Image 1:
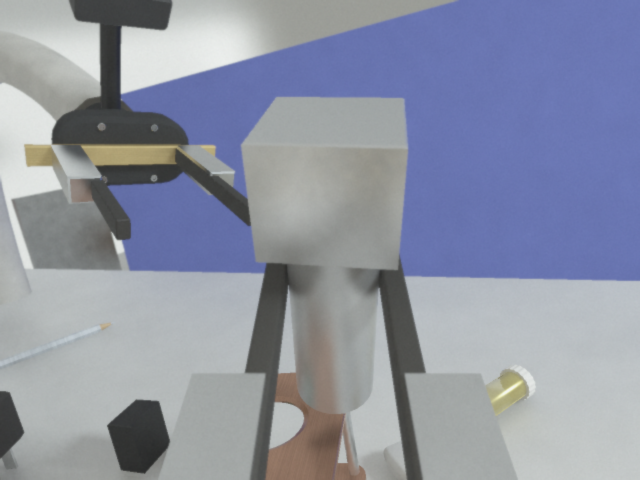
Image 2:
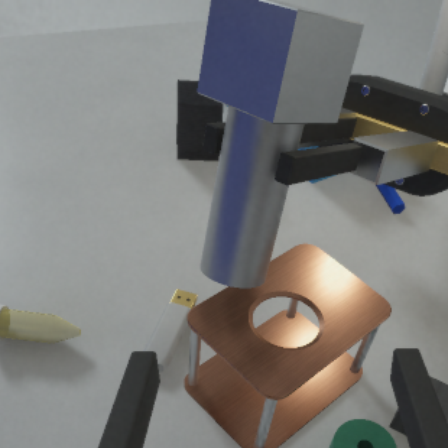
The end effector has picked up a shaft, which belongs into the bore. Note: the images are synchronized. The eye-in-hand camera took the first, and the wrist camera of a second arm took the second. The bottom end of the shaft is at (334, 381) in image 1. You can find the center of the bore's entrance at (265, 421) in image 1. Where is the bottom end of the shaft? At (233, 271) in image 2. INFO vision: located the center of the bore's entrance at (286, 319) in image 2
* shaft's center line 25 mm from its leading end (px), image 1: (334, 333)
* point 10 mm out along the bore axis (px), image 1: (260, 399)
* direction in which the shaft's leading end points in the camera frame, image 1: [0.03, 0.84, 0.55]
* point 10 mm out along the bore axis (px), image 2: (290, 304)
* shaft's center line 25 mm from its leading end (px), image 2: (244, 217)
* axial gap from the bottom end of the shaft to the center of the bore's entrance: 11.3 mm
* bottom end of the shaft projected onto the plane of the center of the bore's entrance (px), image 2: (230, 290)
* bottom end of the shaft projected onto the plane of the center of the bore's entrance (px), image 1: (339, 407)

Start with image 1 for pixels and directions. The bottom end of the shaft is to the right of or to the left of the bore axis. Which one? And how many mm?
right, 28.7 mm

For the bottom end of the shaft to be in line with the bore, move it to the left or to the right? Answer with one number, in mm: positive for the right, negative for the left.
-28.7

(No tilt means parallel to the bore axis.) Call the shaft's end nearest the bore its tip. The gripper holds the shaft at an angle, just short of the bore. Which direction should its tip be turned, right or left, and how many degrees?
Right, 4 degrees

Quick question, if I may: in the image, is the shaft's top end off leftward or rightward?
It is off 4° rightward.

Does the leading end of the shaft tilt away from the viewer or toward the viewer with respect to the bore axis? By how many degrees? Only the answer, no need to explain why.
away, 20 deg

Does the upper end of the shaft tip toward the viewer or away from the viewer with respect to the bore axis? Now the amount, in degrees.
toward, 20 deg

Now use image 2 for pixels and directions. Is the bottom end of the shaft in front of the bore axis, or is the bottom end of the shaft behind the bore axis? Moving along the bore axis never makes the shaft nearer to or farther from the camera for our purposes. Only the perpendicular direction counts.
behind

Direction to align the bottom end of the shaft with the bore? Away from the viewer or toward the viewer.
toward
